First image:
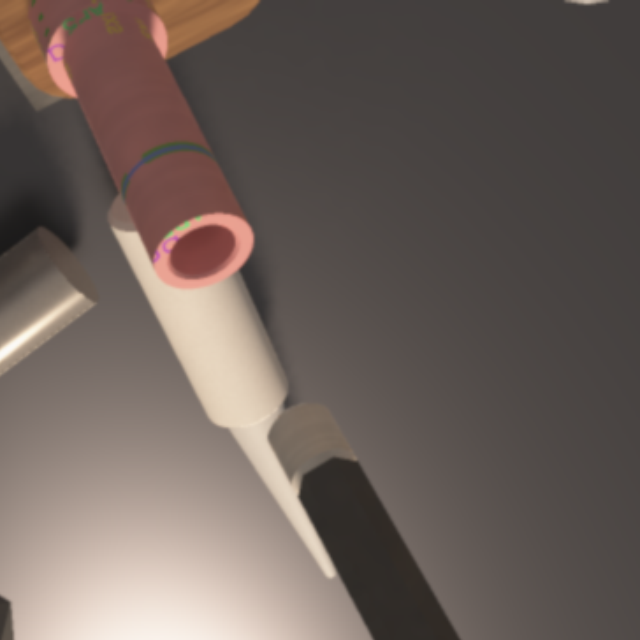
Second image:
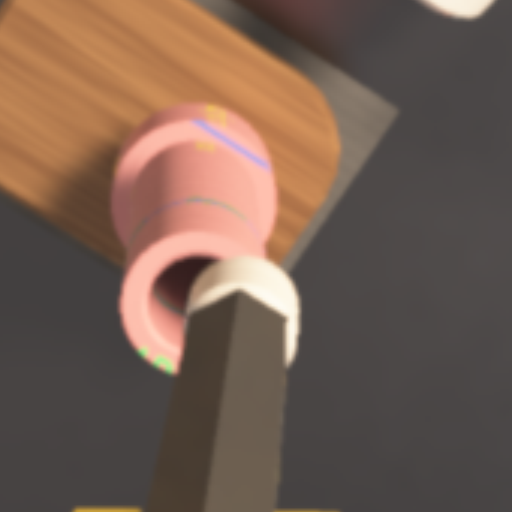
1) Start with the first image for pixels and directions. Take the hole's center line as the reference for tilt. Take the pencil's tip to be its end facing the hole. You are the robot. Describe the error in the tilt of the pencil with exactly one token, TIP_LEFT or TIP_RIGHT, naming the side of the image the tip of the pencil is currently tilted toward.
TIP_LEFT

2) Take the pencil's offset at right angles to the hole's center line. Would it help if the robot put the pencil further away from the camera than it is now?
No

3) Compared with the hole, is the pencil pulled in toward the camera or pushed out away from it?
Pushed out

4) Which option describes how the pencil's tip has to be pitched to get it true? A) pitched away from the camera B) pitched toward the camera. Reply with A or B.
B

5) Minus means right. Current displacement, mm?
-1.2 mm

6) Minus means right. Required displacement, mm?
1.2 mm
